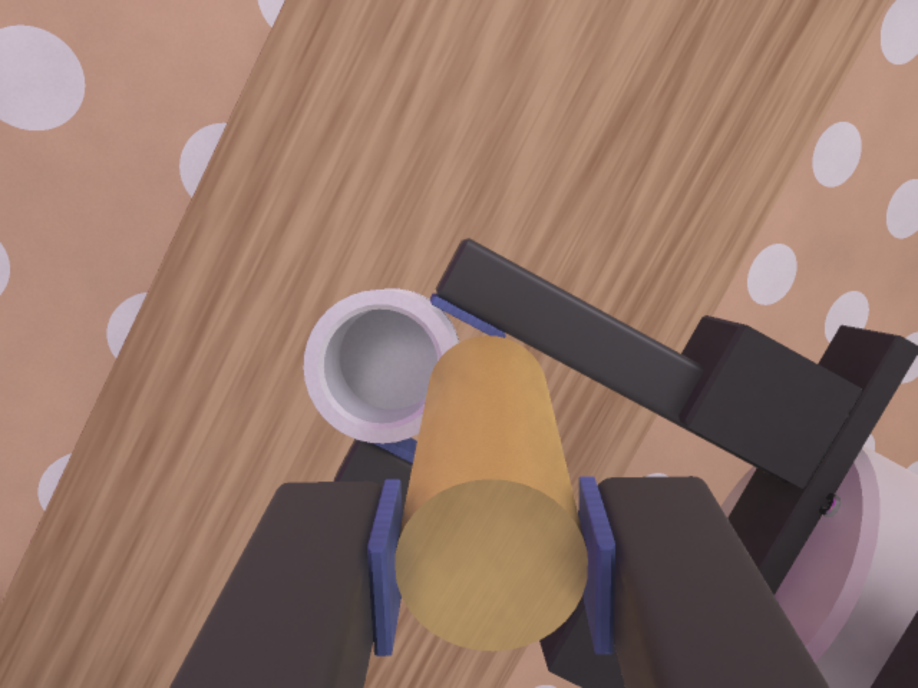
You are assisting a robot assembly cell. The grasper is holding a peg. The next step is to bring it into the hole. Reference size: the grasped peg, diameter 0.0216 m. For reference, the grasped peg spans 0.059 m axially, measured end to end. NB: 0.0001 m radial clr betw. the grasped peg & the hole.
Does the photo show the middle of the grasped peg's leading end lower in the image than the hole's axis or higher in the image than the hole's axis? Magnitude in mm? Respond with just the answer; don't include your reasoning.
4.0 mm lower
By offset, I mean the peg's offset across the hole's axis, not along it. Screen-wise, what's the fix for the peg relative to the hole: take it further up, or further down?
Take it further up on the screen.
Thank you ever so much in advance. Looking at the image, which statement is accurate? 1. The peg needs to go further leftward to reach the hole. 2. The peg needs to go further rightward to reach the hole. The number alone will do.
1
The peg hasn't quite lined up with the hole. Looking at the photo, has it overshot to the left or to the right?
It has overshot to the right.
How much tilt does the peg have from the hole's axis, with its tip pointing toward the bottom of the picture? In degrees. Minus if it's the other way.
-11
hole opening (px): [380, 367]
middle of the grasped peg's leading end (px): [487, 393]
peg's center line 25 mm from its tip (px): [488, 447]
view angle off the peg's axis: 19°
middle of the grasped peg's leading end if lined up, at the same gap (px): [376, 370]
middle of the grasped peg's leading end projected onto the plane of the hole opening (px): [487, 388]
